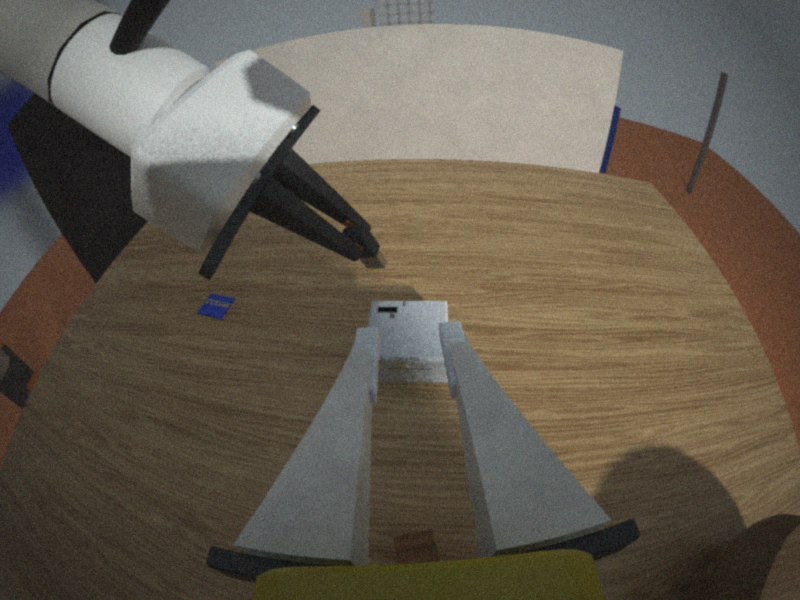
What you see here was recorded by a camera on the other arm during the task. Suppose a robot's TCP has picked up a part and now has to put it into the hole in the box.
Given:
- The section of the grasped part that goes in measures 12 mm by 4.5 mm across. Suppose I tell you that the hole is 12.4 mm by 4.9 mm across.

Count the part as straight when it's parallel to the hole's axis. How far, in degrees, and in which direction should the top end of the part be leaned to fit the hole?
20° to the right

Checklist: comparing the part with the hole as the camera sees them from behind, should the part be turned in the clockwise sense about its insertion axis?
No

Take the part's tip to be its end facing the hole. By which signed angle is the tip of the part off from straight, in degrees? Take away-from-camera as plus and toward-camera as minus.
+7°

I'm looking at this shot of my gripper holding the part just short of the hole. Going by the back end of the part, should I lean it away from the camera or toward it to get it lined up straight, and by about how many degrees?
Away from the camera, 7°

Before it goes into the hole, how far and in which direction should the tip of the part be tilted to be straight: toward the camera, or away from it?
7° toward the camera

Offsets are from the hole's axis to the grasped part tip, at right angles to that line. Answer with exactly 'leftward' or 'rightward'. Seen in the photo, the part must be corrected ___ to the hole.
rightward

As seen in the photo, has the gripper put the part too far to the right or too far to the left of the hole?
It has put it too far to the left.
